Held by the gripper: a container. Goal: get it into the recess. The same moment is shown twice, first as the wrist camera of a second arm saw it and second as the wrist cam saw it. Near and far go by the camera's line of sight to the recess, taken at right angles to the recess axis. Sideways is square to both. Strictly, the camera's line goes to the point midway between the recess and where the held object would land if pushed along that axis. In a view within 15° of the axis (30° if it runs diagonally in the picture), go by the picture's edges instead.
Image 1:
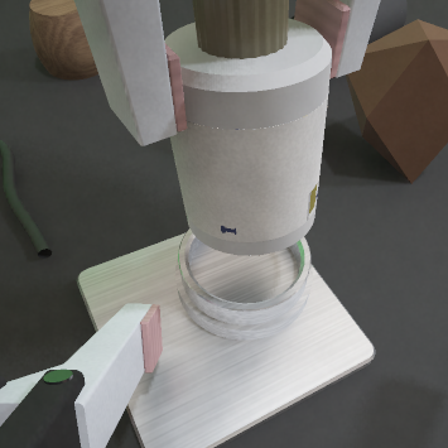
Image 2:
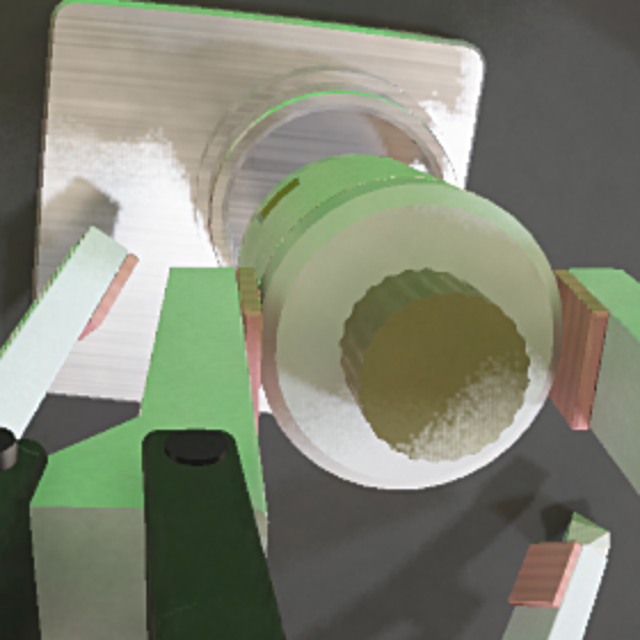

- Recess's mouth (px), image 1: [245, 253]
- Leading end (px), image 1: [251, 216]
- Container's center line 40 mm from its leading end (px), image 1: [243, 65]
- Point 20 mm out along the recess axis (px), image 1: [247, 209]
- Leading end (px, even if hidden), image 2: [353, 269]
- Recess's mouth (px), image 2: [337, 218]
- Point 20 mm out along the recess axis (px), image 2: [355, 255]
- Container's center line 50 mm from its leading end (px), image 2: [430, 361]
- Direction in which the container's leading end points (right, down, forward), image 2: [-0.03, -0.19, 0.98]
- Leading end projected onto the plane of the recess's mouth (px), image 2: [335, 231]
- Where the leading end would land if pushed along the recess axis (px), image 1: [248, 258]

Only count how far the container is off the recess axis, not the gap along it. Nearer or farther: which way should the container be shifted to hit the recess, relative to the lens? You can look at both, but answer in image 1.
Farther

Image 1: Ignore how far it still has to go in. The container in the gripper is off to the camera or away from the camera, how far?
To the camera, 2.1 mm.

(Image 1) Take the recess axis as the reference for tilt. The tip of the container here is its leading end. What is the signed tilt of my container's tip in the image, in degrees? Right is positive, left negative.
5°

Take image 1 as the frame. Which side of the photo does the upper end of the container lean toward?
The left.

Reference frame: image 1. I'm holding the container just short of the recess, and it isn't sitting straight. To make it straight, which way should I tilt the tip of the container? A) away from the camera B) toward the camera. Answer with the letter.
A

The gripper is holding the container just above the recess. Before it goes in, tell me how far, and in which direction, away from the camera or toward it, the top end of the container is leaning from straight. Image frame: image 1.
7 degrees, away from the camera

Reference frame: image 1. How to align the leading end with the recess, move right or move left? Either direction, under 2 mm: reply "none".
none
